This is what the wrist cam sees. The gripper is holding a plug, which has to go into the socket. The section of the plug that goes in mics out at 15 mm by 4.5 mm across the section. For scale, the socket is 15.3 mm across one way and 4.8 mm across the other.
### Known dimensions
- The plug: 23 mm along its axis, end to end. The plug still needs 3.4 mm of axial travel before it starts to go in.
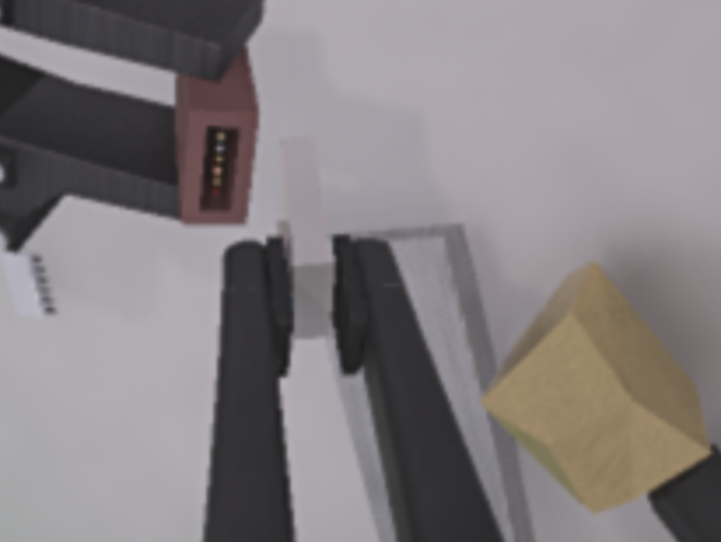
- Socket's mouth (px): (219, 170)
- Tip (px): (297, 172)
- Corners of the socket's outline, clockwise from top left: (206, 126), (240, 127), (231, 212), (198, 211)
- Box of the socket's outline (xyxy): [198, 126, 240, 212]
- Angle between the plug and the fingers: 11°
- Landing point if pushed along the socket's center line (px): (294, 158)
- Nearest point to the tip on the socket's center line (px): (220, 184)
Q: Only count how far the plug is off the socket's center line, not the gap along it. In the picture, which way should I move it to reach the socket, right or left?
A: left
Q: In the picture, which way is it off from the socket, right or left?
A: right
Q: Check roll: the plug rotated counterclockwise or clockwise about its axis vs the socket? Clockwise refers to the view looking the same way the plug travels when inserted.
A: Counterclockwise
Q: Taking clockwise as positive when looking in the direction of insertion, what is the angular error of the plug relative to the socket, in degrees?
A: -8°
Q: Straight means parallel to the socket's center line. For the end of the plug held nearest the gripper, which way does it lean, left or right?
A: left
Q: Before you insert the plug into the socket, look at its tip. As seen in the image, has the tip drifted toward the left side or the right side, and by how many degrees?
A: The right side, 3 degrees
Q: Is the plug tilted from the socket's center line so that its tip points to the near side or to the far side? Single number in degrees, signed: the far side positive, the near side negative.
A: -11
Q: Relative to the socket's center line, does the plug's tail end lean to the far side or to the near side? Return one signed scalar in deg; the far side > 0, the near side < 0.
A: 11
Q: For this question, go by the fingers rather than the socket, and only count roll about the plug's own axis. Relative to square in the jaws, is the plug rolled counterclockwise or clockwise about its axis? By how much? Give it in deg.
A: 5° counterclockwise
